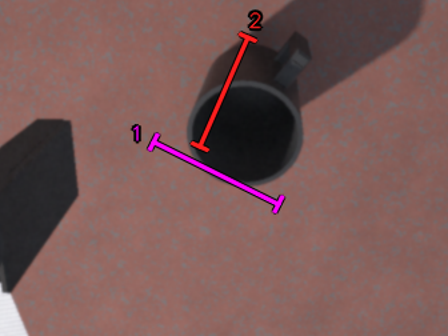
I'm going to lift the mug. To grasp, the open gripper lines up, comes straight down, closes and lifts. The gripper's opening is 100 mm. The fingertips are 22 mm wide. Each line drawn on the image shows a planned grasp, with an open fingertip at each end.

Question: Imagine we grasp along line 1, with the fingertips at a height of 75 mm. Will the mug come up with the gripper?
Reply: No.
